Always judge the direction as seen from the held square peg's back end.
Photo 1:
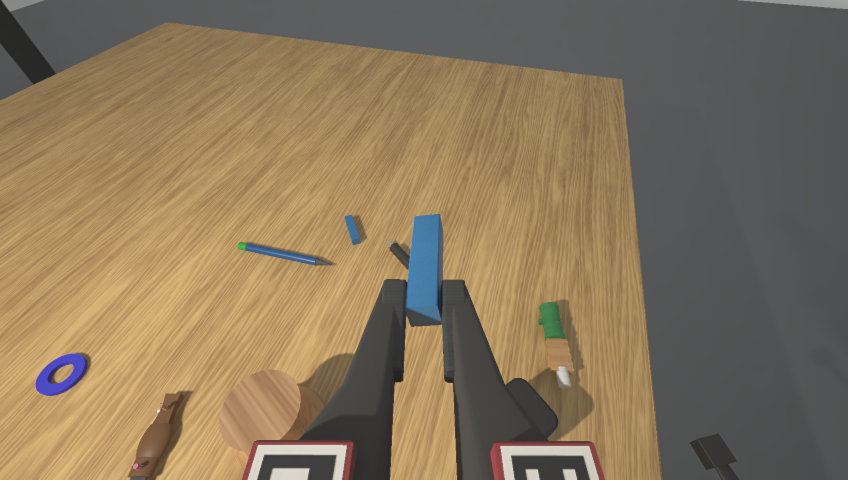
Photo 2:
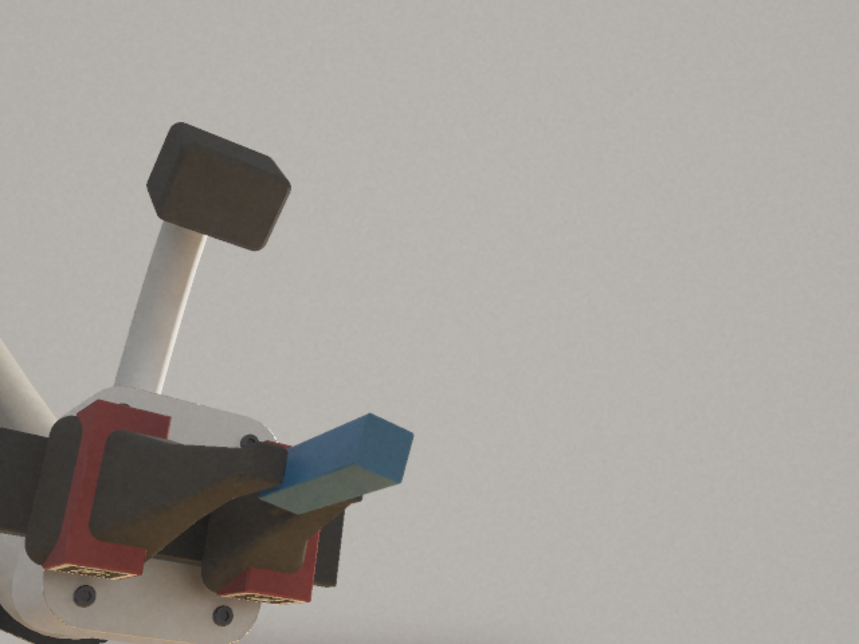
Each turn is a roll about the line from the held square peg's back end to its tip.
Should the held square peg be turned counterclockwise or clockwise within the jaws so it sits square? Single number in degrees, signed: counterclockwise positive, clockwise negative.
-10
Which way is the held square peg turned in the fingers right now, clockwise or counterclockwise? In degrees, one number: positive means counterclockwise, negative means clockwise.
10
